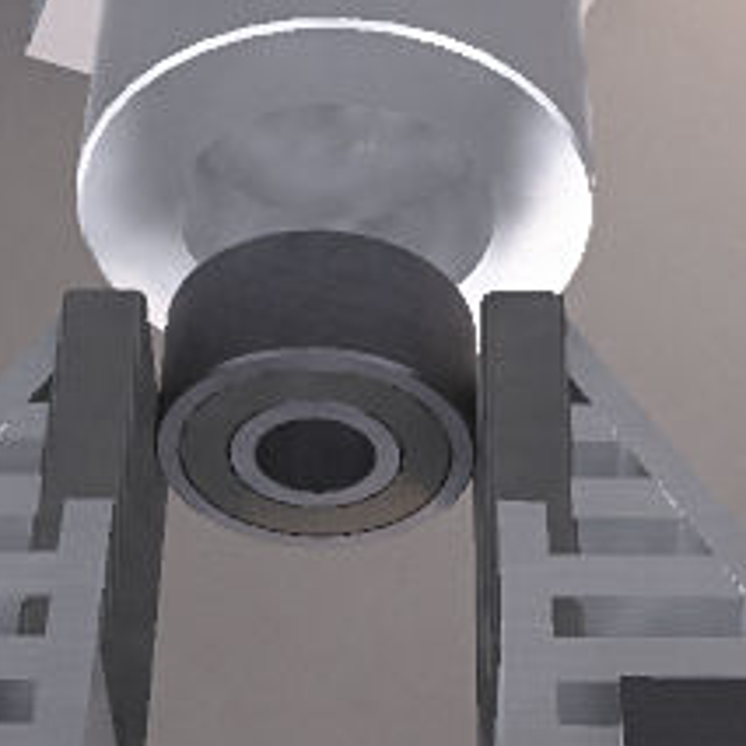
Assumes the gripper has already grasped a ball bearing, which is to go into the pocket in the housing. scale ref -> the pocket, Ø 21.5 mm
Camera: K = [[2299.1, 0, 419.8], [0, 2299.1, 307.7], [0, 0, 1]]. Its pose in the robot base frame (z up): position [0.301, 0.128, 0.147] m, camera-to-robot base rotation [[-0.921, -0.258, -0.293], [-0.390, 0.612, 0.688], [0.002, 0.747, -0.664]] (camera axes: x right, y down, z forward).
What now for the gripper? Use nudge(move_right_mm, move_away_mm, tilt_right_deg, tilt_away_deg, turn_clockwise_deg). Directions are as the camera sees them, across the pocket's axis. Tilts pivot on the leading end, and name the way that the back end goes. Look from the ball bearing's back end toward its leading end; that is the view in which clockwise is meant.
nudge(0.8, -5.7, 1, 0, 0)

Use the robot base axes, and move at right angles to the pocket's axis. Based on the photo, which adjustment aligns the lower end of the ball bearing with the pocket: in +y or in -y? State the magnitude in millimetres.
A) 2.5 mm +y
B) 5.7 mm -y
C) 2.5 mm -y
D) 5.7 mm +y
B

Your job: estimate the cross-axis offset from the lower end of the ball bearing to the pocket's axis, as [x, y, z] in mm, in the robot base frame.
[1.2, -5.7, 0.0]

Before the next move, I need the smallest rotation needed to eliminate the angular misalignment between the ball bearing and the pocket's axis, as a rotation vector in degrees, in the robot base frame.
[0, 0, 0]

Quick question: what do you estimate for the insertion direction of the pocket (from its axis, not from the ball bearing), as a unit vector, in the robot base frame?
[0.00, 0.00, -1.00]

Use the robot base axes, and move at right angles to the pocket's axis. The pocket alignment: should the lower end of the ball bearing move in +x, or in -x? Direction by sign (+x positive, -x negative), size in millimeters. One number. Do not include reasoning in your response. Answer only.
1.2
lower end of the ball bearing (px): (321, 336)
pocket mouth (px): (336, 218)
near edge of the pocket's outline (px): (340, 103)
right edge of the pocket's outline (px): (494, 224)
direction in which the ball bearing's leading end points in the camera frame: [0.01, -0.75, 0.66]
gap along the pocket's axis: 5.6 mm
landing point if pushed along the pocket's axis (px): (323, 275)
